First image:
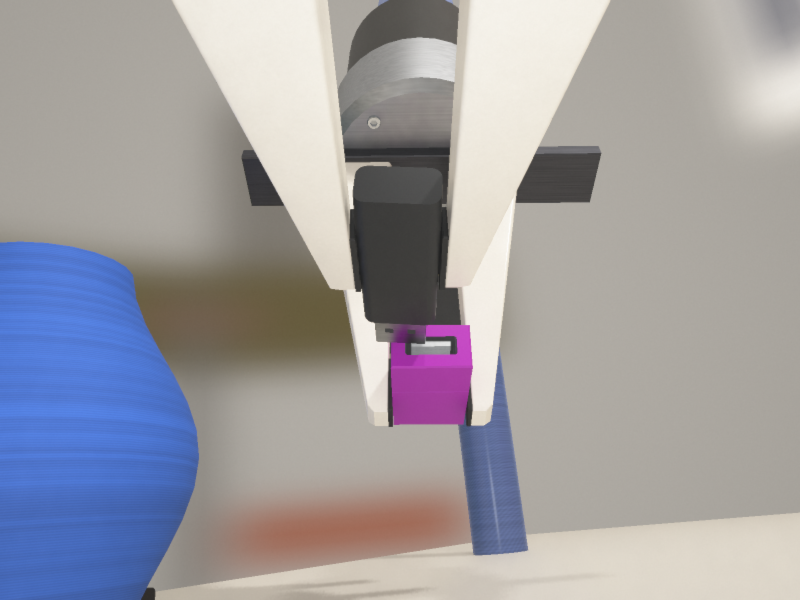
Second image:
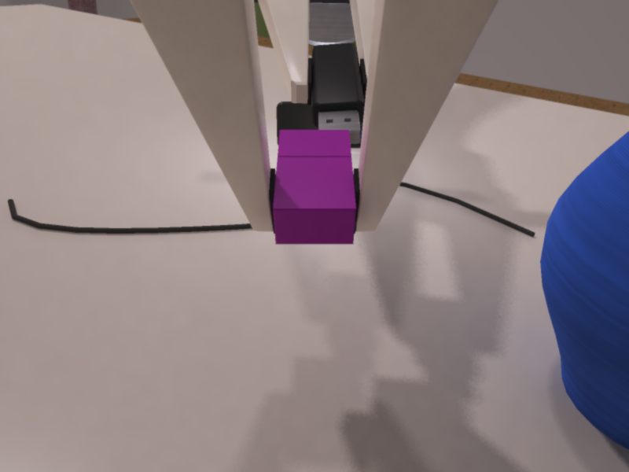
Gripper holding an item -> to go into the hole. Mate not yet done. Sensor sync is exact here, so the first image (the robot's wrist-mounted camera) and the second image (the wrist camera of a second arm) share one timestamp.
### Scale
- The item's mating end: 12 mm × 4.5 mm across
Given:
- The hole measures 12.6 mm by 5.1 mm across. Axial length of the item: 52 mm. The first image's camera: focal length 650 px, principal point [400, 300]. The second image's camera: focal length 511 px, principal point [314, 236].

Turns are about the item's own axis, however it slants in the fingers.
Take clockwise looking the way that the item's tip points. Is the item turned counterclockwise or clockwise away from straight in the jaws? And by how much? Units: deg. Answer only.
clockwise, 5 degrees

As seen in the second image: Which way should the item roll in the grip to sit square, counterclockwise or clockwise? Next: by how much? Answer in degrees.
clockwise, 5 degrees

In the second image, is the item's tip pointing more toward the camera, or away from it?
toward
